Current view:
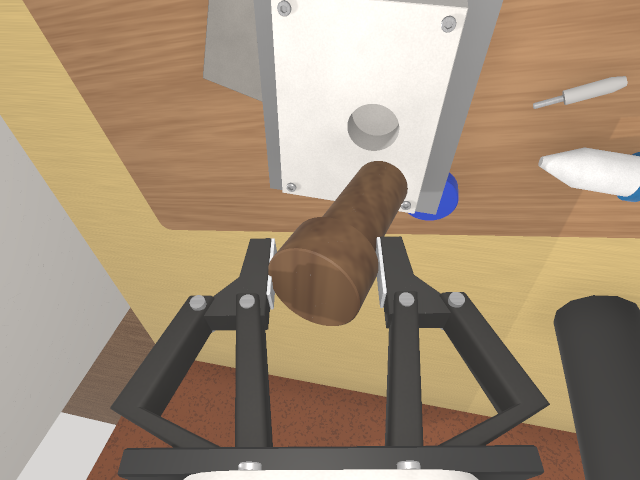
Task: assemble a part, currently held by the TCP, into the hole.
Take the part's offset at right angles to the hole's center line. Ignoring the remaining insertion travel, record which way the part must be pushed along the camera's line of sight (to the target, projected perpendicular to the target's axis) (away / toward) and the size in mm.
Toward, 12.1 mm
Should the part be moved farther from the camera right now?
No
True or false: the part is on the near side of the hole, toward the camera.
False
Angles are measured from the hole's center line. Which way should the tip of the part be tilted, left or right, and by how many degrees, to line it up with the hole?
Left, 13 degrees
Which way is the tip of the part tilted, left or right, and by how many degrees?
Right, 13 degrees
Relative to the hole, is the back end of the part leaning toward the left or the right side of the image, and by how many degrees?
Toward the left side, 13 degrees
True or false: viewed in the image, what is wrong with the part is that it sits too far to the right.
True
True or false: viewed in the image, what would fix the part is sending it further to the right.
False
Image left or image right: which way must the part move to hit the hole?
Image left
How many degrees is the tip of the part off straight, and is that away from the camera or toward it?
5°, away from the camera
